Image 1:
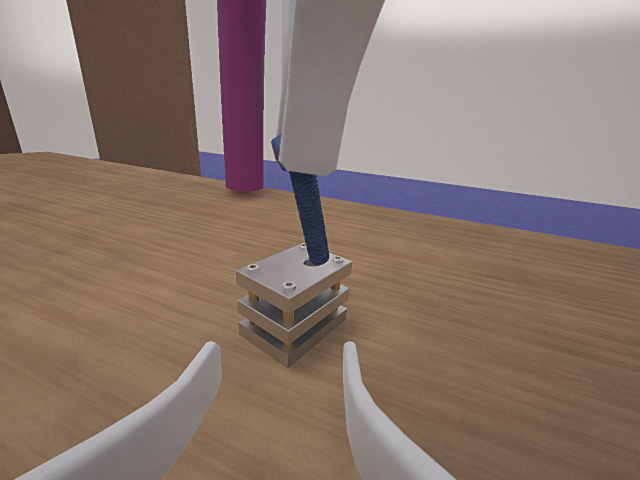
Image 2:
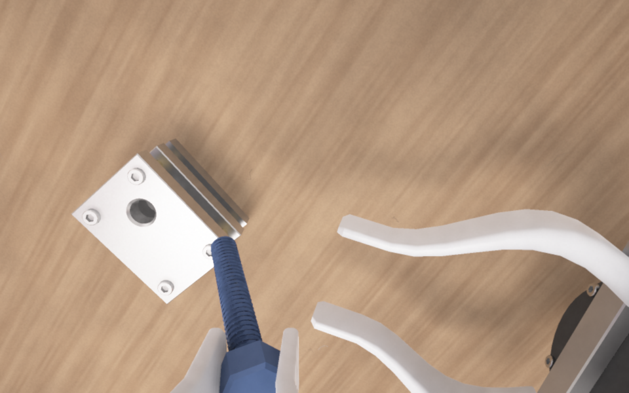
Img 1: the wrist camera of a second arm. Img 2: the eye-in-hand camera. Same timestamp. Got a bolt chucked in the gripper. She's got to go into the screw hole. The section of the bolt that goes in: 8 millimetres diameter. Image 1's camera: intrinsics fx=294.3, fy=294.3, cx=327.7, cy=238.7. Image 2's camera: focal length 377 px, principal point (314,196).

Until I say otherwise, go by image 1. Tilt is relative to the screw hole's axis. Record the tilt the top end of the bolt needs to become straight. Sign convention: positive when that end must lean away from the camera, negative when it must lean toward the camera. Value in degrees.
23°
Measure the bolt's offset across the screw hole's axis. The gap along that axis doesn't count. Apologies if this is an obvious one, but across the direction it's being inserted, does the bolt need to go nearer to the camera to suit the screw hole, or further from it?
further
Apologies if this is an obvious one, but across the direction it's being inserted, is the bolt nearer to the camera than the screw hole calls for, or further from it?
nearer
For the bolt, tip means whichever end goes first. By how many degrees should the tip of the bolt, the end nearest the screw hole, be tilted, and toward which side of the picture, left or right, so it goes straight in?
10° to the left
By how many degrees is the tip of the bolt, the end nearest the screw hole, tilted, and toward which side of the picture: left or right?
10° to the right
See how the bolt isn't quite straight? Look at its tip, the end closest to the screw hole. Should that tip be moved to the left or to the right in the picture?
Left
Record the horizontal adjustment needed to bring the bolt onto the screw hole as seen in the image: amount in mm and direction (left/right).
2.9 mm left
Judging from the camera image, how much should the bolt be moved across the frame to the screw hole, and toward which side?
2.9 mm toward the left
